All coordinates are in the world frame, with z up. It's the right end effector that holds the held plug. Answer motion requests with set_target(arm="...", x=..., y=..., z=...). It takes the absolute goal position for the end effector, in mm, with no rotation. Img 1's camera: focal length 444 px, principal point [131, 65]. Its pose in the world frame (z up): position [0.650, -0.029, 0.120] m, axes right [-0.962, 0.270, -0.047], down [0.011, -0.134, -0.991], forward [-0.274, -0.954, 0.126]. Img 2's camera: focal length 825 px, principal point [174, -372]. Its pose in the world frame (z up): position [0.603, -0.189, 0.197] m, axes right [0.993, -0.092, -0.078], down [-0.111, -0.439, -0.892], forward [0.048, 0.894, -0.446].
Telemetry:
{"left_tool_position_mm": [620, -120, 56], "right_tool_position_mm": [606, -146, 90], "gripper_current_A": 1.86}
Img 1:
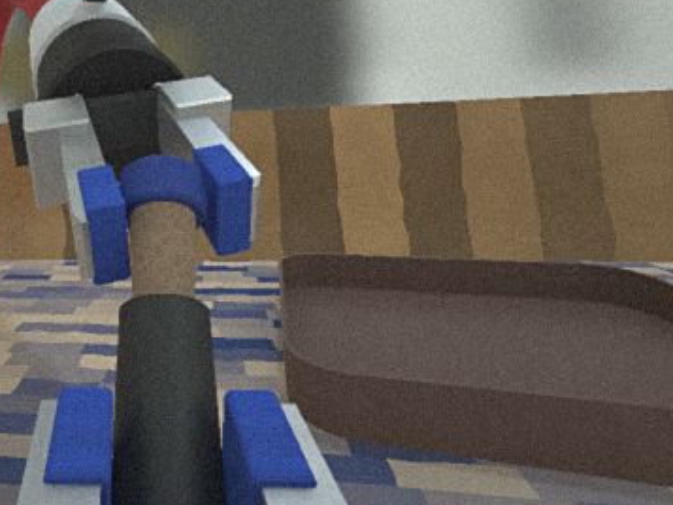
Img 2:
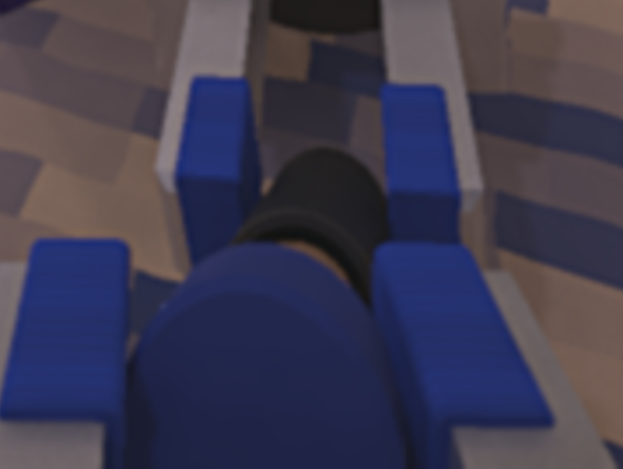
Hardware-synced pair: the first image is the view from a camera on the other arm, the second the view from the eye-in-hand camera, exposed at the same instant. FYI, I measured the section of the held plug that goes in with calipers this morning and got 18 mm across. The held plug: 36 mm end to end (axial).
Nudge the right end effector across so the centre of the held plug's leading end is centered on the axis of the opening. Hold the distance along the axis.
set_target(arm="right", x=606, y=-146, z=90)
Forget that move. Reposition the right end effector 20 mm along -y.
set_target(arm="right", x=606, y=-166, z=90)
